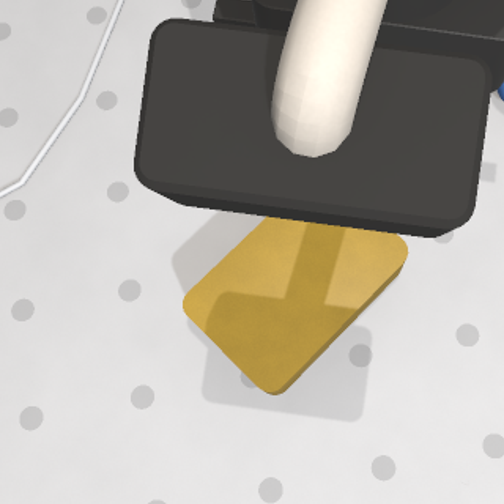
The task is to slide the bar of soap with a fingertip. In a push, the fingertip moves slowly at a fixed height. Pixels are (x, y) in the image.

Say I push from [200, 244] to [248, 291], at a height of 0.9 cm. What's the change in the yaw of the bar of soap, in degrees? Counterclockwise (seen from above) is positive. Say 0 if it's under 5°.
22
